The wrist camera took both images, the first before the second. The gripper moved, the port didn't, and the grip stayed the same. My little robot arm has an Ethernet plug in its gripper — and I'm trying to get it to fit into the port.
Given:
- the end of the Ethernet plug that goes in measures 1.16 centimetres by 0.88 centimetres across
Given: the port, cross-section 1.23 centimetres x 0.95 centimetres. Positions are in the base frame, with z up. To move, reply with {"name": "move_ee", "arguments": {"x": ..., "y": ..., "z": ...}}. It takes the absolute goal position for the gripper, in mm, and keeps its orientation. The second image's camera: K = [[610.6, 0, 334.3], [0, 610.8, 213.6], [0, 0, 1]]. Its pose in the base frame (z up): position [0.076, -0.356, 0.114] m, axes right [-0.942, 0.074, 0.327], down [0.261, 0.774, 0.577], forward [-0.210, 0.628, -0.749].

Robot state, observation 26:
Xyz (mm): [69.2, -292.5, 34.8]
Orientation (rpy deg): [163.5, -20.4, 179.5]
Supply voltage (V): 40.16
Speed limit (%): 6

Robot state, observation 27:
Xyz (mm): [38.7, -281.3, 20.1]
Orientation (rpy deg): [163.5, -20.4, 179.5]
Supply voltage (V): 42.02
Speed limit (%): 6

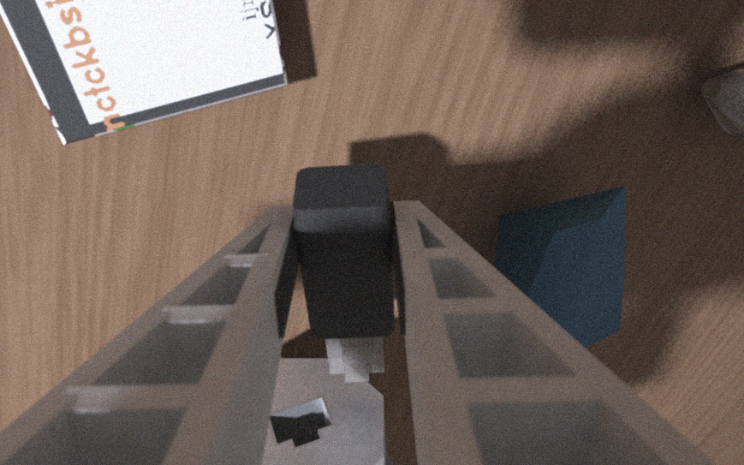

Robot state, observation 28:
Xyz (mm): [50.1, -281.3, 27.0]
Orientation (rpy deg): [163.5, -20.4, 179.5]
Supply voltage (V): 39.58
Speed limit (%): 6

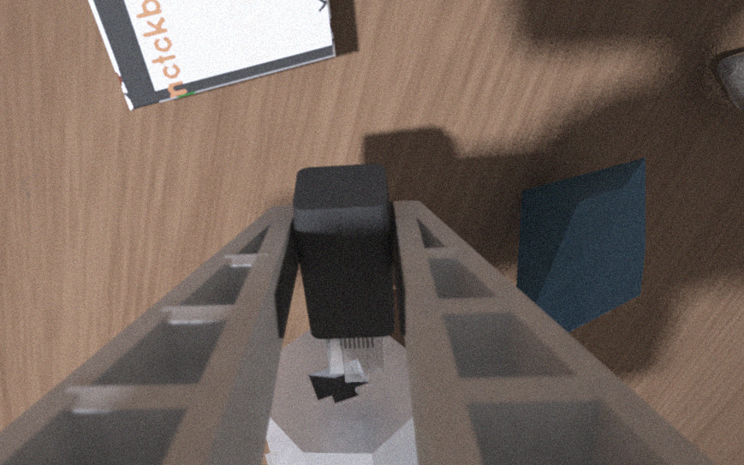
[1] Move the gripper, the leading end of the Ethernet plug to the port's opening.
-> {"name": "move_ee", "arguments": {"x": 53.7, "y": -271.2, "z": 22.6}}

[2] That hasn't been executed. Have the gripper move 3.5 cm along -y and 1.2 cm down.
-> {"name": "move_ee", "arguments": {"x": 50.1, "y": -316.3, "z": 15.0}}
